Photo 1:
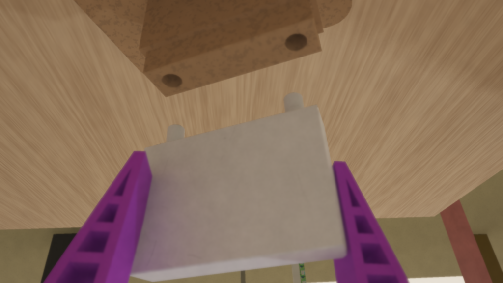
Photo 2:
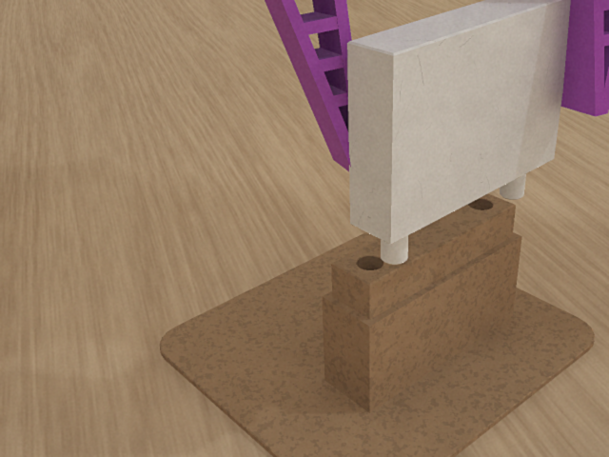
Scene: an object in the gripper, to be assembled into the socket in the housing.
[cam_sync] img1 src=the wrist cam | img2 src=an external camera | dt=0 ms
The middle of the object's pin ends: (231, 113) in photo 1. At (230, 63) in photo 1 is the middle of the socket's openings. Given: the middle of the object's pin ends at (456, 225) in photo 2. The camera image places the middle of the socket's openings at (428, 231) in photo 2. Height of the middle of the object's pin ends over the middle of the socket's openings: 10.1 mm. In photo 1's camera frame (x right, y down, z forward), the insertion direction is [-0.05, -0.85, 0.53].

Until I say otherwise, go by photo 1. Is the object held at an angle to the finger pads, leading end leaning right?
No
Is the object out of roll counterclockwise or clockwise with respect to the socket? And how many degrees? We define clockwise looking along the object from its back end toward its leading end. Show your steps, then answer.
Across its leading end, its midline runs from (169, 130) to (301, 95)
Matched to the socket, that would run from (169, 130) to (301, 95)
So it's rolled about 0°
So: 0°
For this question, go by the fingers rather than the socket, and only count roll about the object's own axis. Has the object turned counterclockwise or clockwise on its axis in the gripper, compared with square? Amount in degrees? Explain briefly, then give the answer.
Across its leading end, its midline runs from (169, 130) to (301, 95)
Square in the fingers, that would run from (158, 113) to (302, 113)
So it's rolled about 23° counterclockwise
So: 23° counterclockwise
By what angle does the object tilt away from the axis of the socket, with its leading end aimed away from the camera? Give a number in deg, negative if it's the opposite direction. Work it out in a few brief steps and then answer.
Leading end at (231, 113)
50 mm back along its center line: (233, 254)
If it were straight, that would be at (234, 254)
The difference has a component of 0.0 px towards the camera
At about 0.88 px/mm, that's 0.0 / 0.88 = 0.0 mm
Its back end leans asin(0.0 / 50) = 0° that way
So: 0
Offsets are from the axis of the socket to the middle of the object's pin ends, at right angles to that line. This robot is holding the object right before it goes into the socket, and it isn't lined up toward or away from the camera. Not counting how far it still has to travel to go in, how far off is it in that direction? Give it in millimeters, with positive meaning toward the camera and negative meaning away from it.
-15.2 mm
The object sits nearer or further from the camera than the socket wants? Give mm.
Further, 15.2 mm.
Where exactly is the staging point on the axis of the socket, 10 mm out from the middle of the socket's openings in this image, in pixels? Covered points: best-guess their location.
(231, 85)
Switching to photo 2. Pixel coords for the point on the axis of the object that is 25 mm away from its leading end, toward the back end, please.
(462, 134)
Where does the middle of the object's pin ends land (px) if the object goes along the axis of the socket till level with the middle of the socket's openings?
(454, 258)
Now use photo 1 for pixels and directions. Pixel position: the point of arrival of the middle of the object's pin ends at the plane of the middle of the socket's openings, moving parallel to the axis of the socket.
(231, 92)
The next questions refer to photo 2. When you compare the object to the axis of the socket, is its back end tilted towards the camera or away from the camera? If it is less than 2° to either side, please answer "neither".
neither
